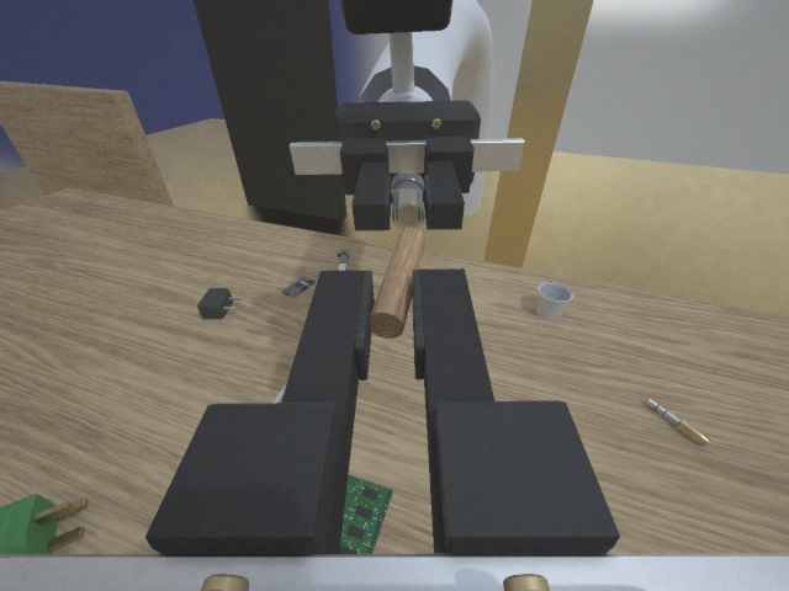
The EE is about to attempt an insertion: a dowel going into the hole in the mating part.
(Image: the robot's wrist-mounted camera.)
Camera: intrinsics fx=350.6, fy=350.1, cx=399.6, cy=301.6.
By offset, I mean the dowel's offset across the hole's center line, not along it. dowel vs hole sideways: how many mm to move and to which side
1.3 mm, left
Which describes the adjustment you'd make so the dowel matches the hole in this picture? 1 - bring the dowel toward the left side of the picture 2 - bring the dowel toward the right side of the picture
1
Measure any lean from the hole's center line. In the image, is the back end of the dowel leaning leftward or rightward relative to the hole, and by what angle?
Leftward, 11°
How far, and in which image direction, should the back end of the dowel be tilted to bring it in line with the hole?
11° to the right
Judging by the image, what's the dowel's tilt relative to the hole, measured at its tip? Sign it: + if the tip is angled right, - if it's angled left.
11°
